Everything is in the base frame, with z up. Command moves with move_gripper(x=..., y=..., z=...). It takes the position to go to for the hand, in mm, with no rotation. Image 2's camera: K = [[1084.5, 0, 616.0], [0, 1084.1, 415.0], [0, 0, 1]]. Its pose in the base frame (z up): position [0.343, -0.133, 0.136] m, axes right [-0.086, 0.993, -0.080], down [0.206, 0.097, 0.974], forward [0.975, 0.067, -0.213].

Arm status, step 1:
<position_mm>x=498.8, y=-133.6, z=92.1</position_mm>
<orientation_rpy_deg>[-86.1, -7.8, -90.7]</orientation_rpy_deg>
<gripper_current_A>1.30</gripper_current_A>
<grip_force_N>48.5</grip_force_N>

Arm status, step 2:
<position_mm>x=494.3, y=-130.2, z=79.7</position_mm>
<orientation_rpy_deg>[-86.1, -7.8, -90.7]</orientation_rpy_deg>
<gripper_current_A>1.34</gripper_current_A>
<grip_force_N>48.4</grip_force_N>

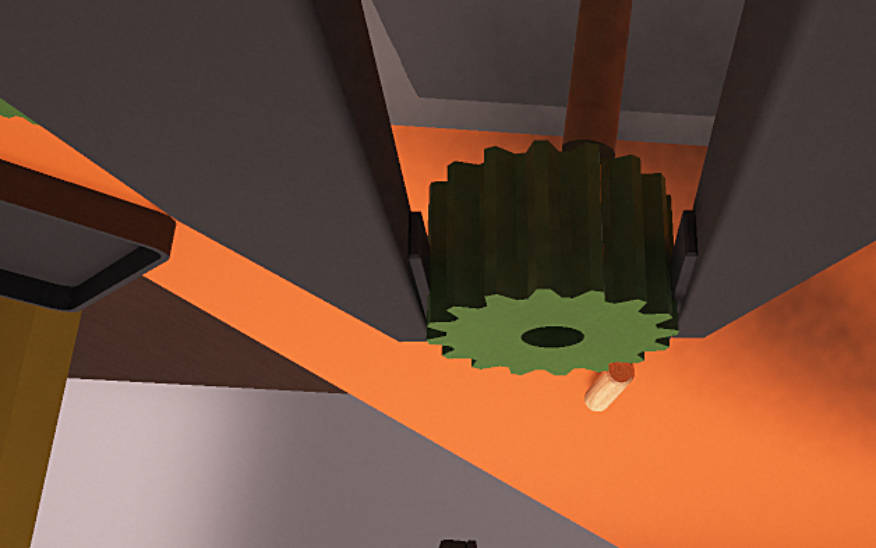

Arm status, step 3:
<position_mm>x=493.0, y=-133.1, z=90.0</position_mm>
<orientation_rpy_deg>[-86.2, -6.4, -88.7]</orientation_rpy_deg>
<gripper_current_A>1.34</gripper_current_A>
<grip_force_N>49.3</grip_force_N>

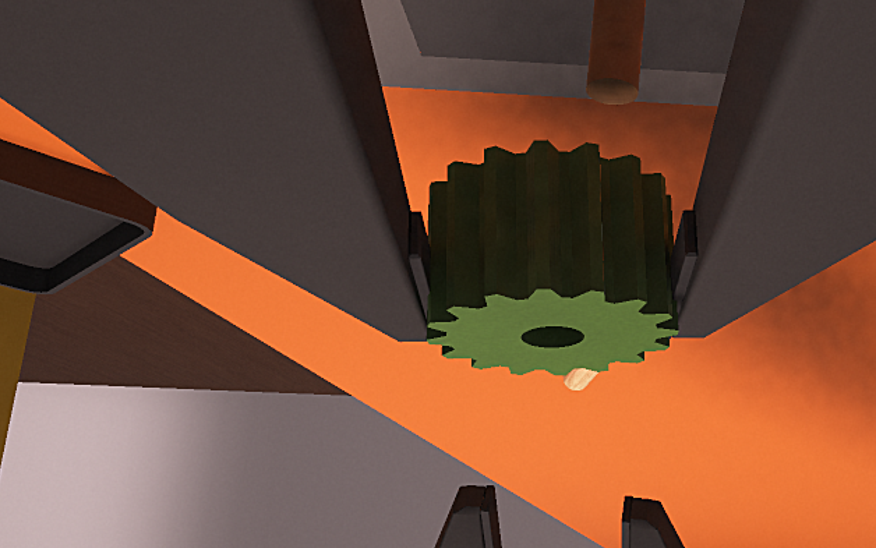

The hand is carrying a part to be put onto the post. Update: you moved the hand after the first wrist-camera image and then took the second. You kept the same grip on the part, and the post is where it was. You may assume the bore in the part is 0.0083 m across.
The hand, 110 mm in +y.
move_gripper(x=493.0, y=-23.1, z=90.0)
